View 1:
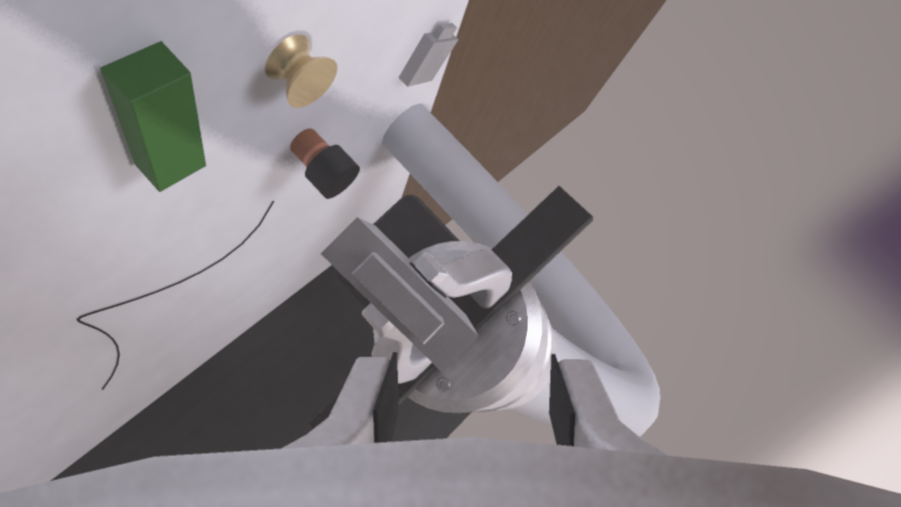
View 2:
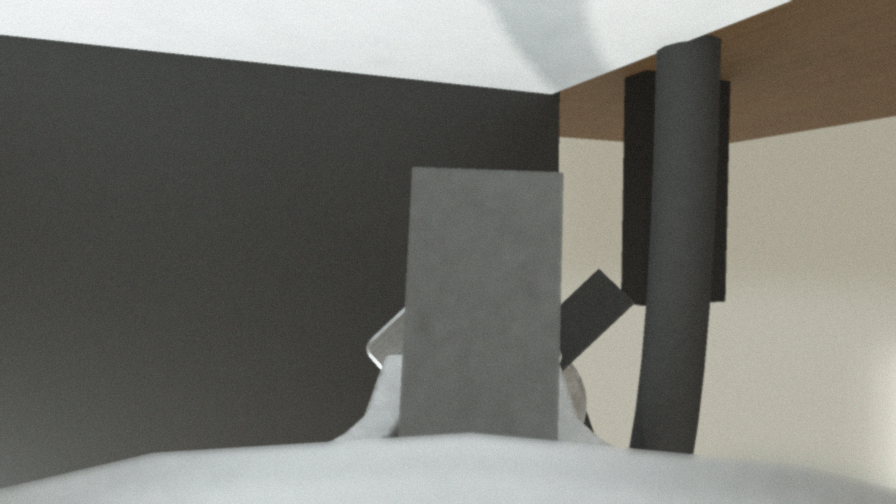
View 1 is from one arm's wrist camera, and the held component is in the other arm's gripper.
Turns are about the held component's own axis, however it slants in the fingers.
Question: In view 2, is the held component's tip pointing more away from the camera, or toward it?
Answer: away

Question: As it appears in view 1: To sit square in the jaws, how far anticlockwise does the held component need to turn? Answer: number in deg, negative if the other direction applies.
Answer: -2

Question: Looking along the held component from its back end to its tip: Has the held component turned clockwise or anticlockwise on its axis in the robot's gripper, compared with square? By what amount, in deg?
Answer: clockwise, 2 deg

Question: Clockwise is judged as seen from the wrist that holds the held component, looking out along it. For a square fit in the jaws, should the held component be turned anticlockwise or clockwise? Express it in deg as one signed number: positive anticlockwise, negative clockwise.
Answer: +2
